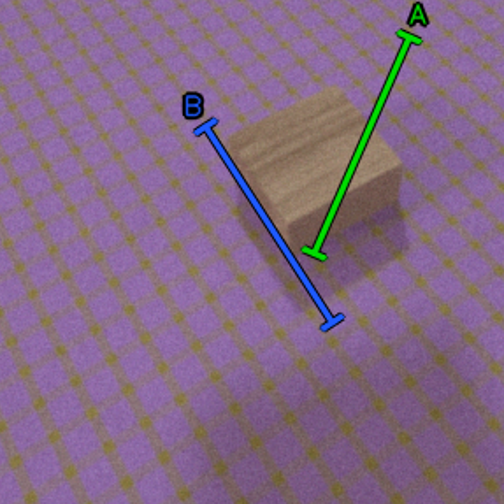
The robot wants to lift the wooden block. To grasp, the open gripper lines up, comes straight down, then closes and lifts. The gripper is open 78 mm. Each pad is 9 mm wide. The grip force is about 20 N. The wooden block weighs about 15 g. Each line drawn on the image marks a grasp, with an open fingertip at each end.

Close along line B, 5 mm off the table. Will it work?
Yes.
